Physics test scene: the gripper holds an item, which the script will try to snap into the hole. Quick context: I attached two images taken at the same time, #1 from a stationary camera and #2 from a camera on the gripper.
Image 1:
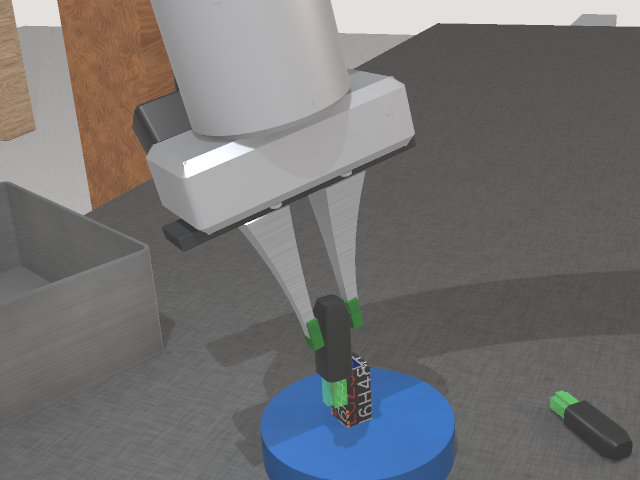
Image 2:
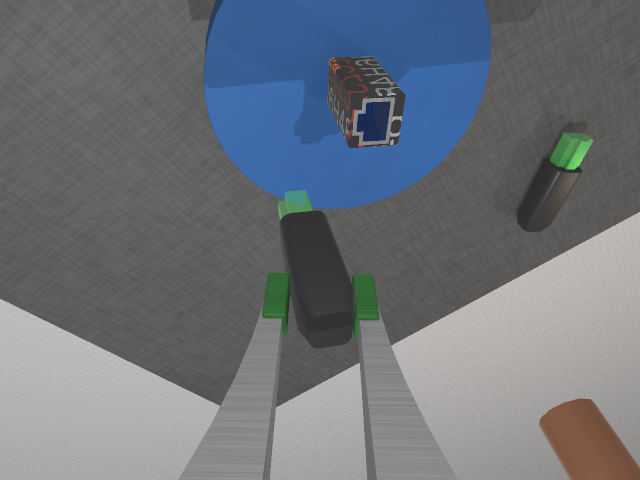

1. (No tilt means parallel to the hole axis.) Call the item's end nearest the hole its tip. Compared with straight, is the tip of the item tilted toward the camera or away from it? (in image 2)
The tip is tilted 2° away from the camera.

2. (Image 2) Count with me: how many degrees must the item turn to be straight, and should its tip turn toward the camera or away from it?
2 degrees, toward the camera.

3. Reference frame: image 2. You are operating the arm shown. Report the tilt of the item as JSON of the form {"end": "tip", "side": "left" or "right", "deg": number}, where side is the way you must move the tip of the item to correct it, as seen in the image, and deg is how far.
{"end": "tip", "side": "right", "deg": 2}

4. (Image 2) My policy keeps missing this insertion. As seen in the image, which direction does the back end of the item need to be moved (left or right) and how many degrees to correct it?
Left, 2 degrees

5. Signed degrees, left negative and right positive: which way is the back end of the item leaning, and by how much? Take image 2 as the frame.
+2°

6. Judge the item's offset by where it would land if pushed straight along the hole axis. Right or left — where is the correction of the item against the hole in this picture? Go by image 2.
Right

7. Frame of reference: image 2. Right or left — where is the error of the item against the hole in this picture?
Left

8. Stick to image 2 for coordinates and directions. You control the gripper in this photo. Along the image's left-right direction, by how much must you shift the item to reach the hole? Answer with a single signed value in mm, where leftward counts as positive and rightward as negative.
-32.5 mm

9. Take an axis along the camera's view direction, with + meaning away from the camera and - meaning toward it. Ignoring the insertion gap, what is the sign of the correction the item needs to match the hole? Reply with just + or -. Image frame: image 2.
-
